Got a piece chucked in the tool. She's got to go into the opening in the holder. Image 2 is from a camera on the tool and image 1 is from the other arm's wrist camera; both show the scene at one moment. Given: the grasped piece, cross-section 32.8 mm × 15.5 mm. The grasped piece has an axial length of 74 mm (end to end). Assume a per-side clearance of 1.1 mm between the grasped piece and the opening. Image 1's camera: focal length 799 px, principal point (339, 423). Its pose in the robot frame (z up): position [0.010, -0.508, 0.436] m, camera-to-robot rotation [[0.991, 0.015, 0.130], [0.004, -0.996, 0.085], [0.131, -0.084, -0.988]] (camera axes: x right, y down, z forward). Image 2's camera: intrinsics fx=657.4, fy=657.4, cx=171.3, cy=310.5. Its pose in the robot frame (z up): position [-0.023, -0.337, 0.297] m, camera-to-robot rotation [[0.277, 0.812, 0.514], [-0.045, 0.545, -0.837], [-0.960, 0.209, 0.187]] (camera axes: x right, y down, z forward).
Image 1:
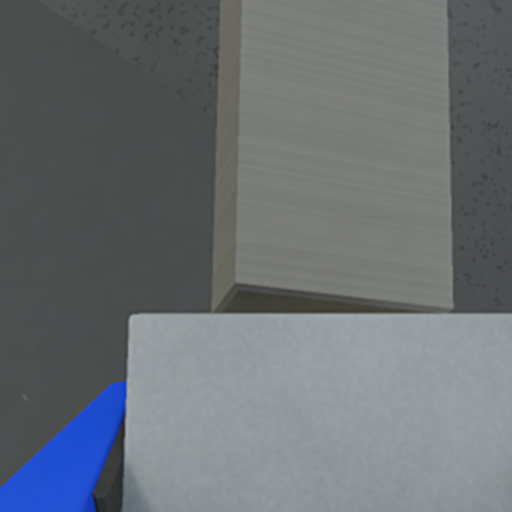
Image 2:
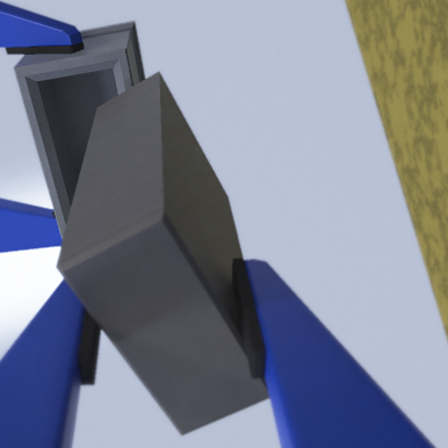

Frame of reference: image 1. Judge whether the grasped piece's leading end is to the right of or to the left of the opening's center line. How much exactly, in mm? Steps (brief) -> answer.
Leading end at (330, 315), opening at (327, 342)
Gap along the axis ≈ 8.7 mm
Pushed straight in, it lands at (331, 372)
Its miss has a component of 3.8 px to the right
Scale that way ≈ 7.31 px/mm
Offset = 3.8 / 7.31 = 0.5 mm
Answer: 0.5 mm right

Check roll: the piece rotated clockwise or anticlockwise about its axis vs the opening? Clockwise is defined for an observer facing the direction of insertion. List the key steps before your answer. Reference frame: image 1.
Across its leading end, its midline runs from (227, 304) to (425, 326)
Matched to the opening, that would run from (225, 315) to (435, 316)
So it's rolled about 20° anticlockwise
Answer: anticlockwise

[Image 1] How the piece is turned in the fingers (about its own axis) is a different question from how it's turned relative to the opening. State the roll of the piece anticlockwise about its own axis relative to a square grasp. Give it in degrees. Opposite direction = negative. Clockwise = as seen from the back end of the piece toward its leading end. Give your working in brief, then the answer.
Across its leading end, its midline runs from (227, 304) to (425, 326)
Square in the fingers, that would run from (228, 319) to (436, 312)
So it's rolled about 27° anticlockwise
Answer: 27

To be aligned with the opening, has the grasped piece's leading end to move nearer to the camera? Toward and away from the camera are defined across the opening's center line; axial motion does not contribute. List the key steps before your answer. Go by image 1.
Image 1: leading end at (330, 315), opening at (327, 342)
Image 2: leading end at (165, 153), opening at (91, 151)
Let g be the gap along the axis, d the offset away from image 1's camera, and s the offset to the right in image 1
s ≈ 0.5 mm
In image 1 it looks 4.0 mm out along the axis: 0.97 g - 0.25 d = 4.0
In image 2 it looks 16.1 mm across the axis (right is positive): 0.89 d + 0.45 s = 16.1
Solving: g = 8.7 mm, d = 17.8 mm
Answer: yes
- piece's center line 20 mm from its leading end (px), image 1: (331, 189)
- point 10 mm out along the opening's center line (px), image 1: (326, 266)
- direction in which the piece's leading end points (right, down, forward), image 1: [0.00, 0.99, -0.15]
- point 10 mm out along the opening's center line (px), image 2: (87, 165)
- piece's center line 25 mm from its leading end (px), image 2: (167, 195)
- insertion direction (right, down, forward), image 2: [-0.02, -0.53, 0.85]
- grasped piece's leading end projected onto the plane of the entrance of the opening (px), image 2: (165, 141)
